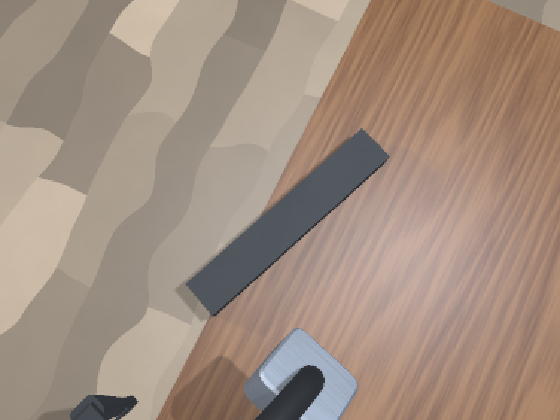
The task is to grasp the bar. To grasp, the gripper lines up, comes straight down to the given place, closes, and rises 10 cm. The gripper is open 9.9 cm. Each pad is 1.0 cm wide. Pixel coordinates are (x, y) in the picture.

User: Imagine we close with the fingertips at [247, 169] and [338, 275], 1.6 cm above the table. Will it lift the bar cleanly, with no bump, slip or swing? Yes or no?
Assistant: Yes
